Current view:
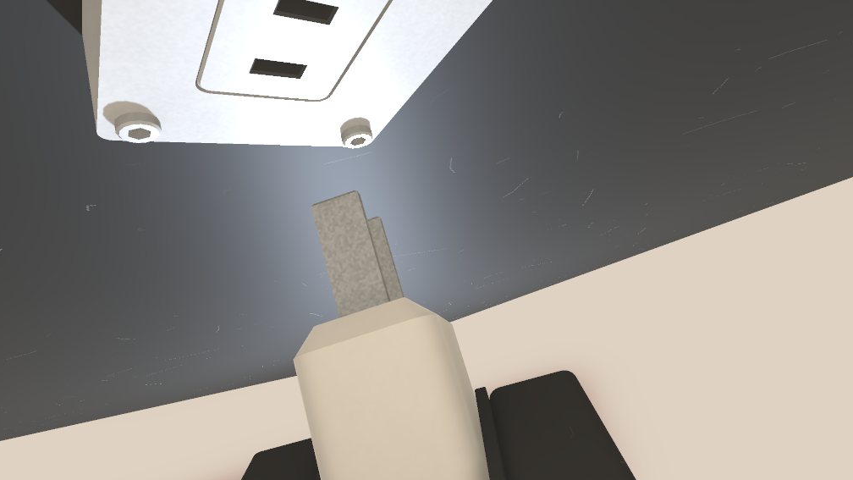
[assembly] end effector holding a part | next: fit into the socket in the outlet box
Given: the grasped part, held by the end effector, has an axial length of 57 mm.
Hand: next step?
Twist the part 41° clockwise, as seen from its rear end. Move the part 1.6 mm left and 3.7 mm toward the camera. Then slide it straight in.
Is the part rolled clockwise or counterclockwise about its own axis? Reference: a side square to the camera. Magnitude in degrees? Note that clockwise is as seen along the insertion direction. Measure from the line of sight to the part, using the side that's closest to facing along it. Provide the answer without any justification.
counterclockwise, 11°
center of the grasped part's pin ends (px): (348, 211)
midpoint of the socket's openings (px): (291, 41)
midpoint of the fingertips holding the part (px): (429, 470)
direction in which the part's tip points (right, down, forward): [-0.29, -0.93, 0.24]
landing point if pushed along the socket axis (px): (306, 55)
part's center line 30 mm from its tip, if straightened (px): (407, 425)
